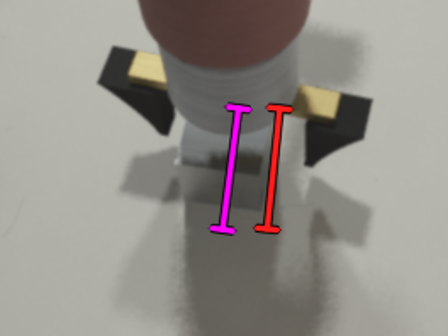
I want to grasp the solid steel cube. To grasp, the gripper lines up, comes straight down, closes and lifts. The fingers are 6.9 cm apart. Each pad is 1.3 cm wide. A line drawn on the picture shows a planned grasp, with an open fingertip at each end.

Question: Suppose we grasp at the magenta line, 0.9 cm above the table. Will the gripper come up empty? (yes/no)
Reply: no
